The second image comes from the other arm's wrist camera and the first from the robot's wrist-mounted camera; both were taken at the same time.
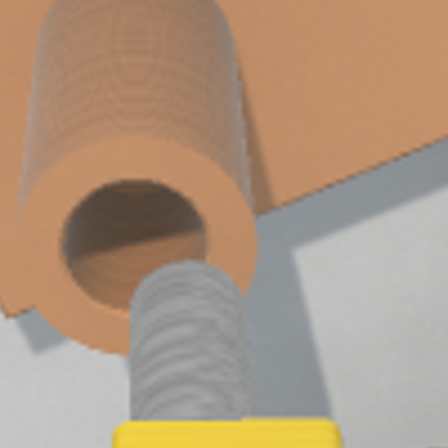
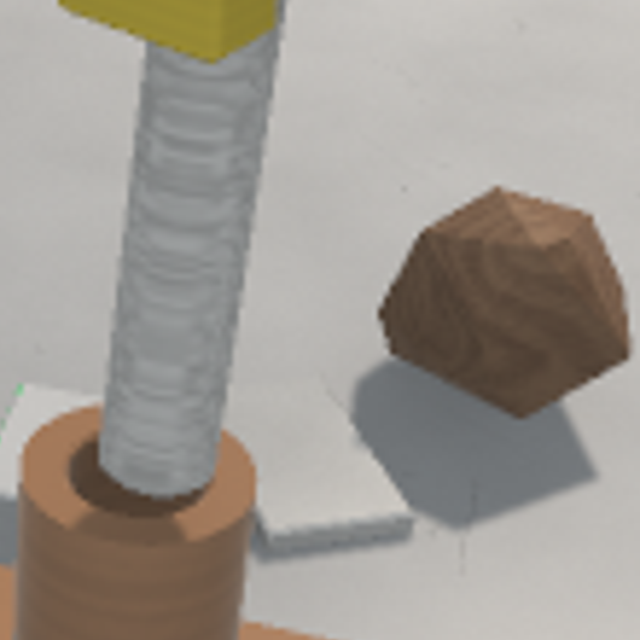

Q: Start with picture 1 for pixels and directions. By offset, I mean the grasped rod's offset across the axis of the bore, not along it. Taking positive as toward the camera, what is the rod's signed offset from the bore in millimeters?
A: -3.8 mm
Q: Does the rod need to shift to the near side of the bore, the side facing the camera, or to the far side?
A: near
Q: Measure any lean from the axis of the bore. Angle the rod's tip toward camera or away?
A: toward
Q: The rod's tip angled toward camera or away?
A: away
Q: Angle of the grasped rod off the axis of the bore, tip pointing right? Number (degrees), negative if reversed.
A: 0
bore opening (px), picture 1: [135, 250]
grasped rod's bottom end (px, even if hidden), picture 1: [187, 310]
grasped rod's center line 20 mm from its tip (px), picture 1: [193, 413]
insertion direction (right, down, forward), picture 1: [-0.01, -0.55, 0.83]
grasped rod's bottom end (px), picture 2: [155, 469]
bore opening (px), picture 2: [137, 470]
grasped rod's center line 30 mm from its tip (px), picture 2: [196, 164]
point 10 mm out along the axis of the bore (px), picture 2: [144, 381]
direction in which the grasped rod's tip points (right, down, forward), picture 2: [-0.03, 0.85, 0.52]
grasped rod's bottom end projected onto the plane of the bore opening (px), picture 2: [151, 509]
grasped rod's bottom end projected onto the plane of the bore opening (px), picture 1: [186, 286]
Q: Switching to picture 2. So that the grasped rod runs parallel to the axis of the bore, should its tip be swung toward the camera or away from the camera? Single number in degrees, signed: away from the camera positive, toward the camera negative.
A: 3
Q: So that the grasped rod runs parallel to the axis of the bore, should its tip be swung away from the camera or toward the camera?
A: away
